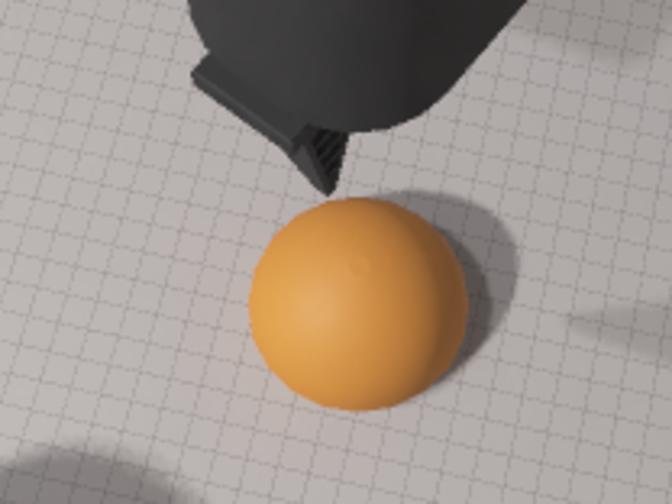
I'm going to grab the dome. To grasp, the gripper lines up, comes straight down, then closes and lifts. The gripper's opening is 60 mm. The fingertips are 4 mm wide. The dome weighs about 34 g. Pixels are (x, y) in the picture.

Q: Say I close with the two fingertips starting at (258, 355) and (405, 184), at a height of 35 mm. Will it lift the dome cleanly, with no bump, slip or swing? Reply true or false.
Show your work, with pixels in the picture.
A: Way in: clear.
Between the pads: nothing. They close 5 mm short of it.
Answer: false
